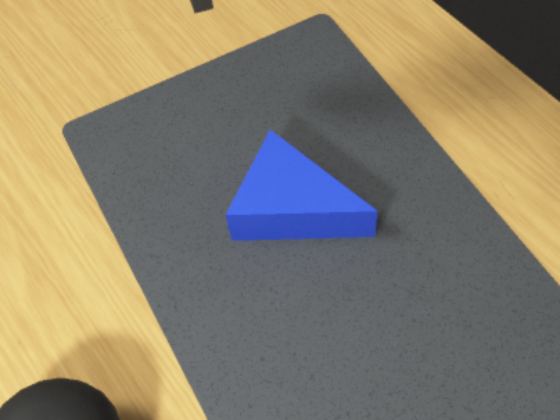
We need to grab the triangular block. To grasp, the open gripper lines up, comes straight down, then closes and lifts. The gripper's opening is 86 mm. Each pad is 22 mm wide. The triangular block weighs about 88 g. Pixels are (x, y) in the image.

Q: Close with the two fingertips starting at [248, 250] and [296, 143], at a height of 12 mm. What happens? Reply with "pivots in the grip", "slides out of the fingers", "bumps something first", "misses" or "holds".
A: holds
